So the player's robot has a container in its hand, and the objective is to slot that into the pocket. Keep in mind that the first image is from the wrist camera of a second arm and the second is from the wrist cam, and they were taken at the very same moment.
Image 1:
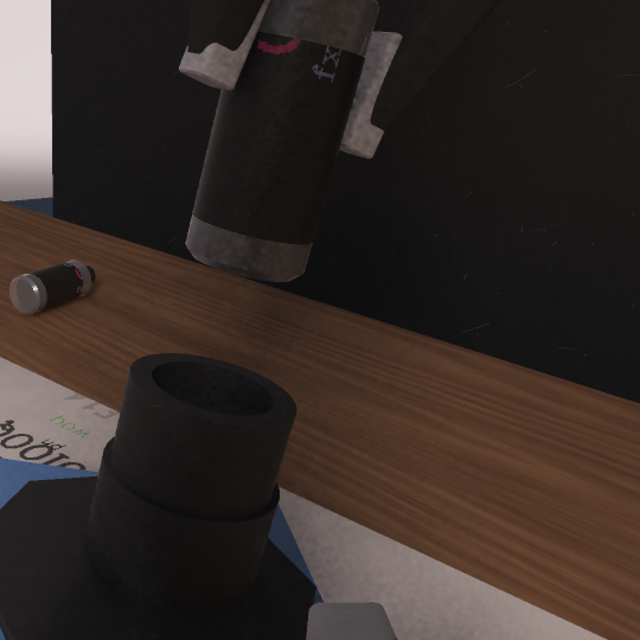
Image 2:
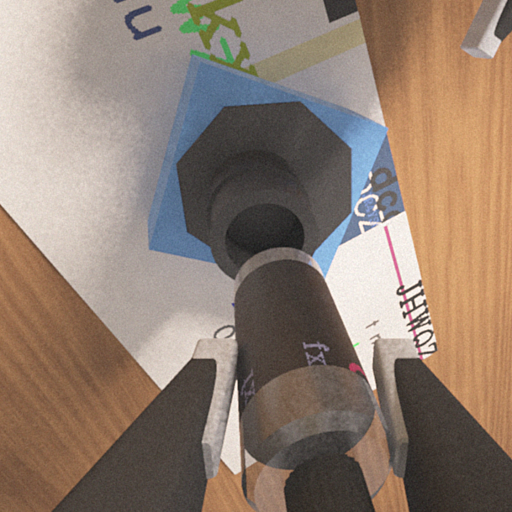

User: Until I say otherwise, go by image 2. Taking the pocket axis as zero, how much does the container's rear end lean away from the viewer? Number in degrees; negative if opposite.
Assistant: -0.1
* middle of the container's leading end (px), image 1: x=242, y=265
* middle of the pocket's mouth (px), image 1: x=213, y=386
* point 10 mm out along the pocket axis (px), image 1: x=222, y=348
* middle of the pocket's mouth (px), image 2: x=265, y=240
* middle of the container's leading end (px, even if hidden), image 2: x=278, y=283
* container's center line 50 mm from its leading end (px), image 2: x=310, y=425
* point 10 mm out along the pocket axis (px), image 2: x=268, y=252
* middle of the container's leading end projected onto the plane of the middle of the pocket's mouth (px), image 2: x=268, y=238
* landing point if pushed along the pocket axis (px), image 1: x=210, y=387
